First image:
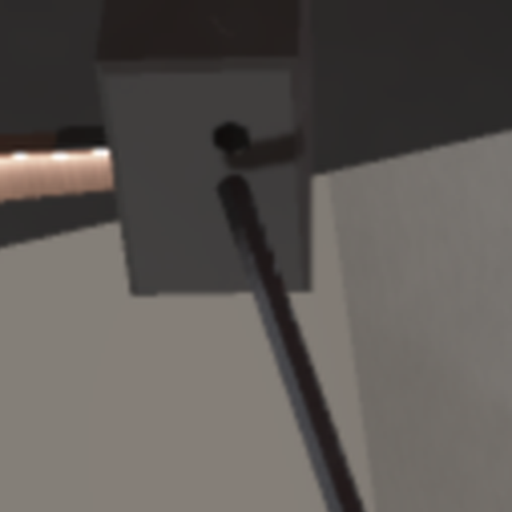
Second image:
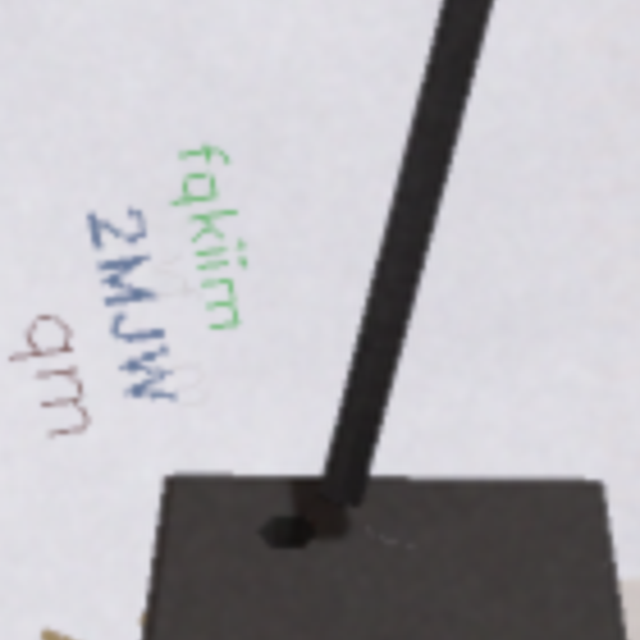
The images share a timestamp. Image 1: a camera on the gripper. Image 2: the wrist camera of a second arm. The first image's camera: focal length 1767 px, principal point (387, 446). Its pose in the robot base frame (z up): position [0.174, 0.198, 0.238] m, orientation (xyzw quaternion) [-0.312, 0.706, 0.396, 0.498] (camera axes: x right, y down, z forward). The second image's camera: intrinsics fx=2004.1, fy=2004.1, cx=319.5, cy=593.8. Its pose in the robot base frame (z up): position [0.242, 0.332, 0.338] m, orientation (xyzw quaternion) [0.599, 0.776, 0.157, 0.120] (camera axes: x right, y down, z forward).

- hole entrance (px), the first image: (231, 138)
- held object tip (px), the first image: (231, 183)
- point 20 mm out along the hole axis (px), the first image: (224, 265)
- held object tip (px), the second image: (340, 498)
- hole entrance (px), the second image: (288, 530)
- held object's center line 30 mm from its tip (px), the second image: (456, 48)
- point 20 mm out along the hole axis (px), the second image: (284, 272)
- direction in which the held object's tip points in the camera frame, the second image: [-0.23, 0.90, 0.38]
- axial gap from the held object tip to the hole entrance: 2.9 mm
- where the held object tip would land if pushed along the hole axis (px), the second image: (339, 533)
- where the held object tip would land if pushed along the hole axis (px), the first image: (232, 165)
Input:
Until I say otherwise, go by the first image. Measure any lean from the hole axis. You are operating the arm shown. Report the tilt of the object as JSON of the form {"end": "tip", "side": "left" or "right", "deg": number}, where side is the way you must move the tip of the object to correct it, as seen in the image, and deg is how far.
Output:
{"end": "tip", "side": "right", "deg": 18}
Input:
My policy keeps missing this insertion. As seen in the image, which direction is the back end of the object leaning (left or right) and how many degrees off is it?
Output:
Right, 18 degrees
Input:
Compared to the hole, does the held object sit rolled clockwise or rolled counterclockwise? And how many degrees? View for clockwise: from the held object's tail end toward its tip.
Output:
Hard to tell from this view: probably between 20° counterclockwise and 48° counterclockwise. I'd look again from closer, or from another side.
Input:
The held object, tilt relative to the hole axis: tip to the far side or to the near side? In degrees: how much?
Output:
near side, 12°
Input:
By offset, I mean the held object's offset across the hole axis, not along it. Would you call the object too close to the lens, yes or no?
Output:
No
